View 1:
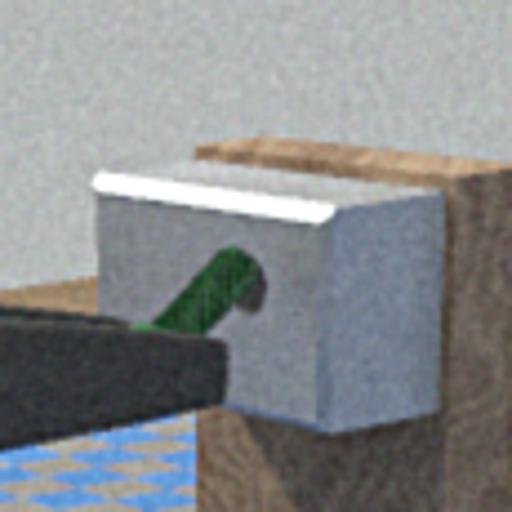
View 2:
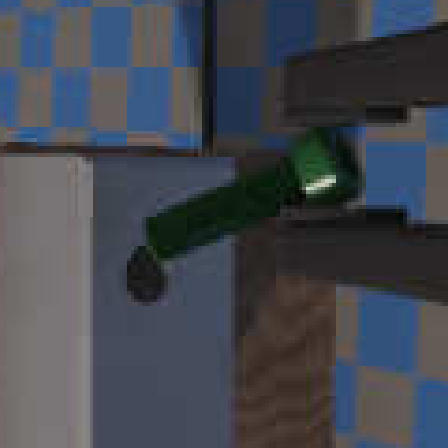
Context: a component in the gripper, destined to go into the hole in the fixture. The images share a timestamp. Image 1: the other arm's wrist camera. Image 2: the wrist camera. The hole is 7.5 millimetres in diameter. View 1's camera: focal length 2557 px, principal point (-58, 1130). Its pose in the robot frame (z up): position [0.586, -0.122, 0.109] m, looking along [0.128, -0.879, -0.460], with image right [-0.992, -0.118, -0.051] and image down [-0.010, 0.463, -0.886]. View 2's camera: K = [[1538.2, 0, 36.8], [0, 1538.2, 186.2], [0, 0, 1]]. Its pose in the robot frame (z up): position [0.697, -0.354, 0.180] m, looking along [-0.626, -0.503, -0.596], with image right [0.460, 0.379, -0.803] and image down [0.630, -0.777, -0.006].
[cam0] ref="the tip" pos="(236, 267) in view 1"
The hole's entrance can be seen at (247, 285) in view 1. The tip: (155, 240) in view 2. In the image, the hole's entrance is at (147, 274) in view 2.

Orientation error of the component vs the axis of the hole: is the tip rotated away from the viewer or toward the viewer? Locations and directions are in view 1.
Away
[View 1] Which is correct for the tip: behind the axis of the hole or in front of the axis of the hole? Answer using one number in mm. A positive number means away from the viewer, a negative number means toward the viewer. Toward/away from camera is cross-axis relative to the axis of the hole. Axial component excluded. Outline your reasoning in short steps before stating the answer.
View 1: tip at (236, 267), hole at (247, 285)
View 2: tip at (155, 240), hole at (147, 274)
Let g be the gap along the axis, d the offset away from view 1's camera, and s the offset downward in view 1
s ≈ -2.3 mm
In view 1 it looks 1.0 mm out along the axis: 0.79 g + 0.61 d = 1.0
In view 2 it looks -4.2 mm across the axis (down is positive): 0.96 d - 0.28 s = -4.2
Solving: g = 5.2 mm, d = -5.0 mm
So: -5.0
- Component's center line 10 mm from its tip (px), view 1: (198, 309)
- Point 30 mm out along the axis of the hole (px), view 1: (47, 319)
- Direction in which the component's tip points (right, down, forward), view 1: [0.52, -0.67, 0.53]
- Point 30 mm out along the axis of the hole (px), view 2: (327, 288)
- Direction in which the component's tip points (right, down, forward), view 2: [-0.78, 0.37, 0.50]
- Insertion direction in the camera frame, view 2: [-0.60, 0.00, 0.80]
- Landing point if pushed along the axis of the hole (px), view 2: (128, 238)
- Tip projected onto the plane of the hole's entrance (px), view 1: (270, 261)
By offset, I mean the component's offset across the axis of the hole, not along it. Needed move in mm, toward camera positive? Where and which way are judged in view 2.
-3.5 mm
